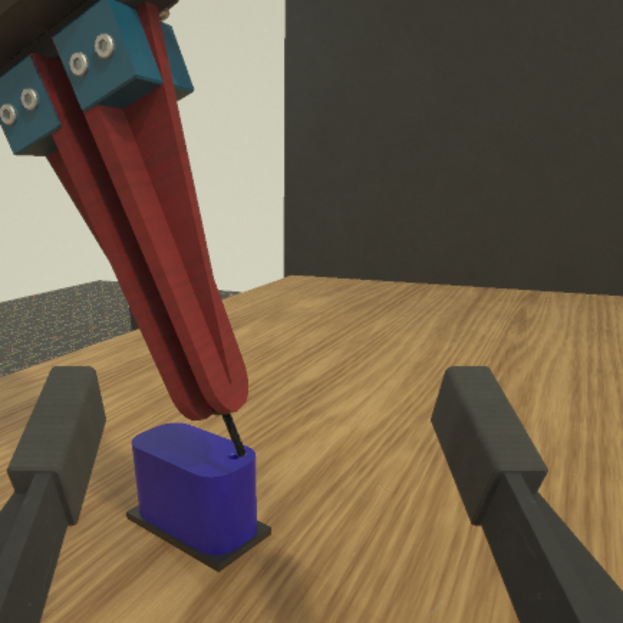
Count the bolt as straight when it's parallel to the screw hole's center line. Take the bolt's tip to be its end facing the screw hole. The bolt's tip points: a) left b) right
b

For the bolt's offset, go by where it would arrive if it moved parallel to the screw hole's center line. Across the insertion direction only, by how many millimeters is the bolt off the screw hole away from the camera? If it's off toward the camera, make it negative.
-18.5 mm

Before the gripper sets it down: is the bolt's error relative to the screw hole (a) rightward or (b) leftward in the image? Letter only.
a

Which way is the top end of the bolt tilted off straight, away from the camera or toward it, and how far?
Away from the camera, 8 degrees

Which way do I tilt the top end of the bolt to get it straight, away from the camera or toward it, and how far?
Toward the camera, 8 degrees

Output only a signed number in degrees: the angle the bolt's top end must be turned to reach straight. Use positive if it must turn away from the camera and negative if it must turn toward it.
-8
